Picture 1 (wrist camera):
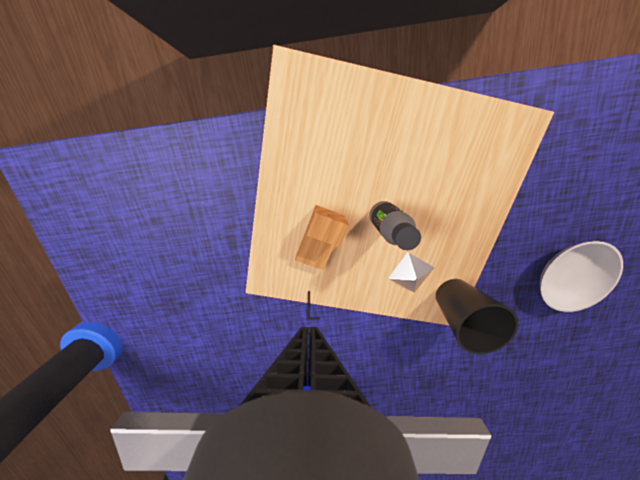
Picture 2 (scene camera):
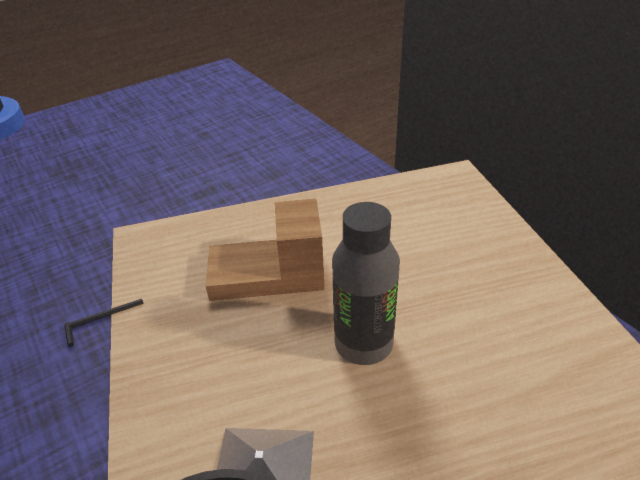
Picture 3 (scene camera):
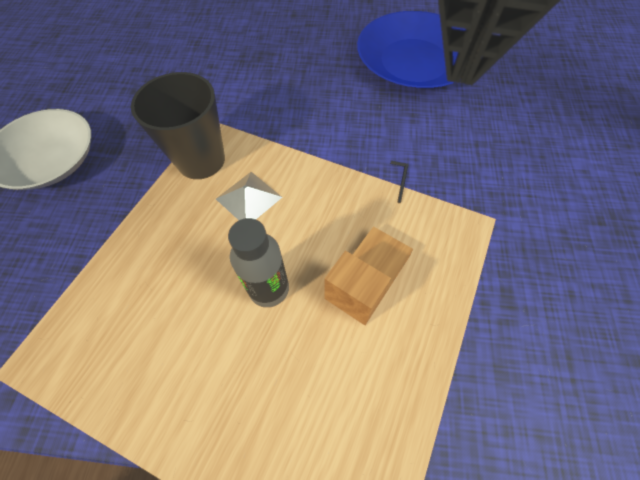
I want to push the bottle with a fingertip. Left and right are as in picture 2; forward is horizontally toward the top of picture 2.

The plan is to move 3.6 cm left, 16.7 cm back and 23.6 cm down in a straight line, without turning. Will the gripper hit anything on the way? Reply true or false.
false
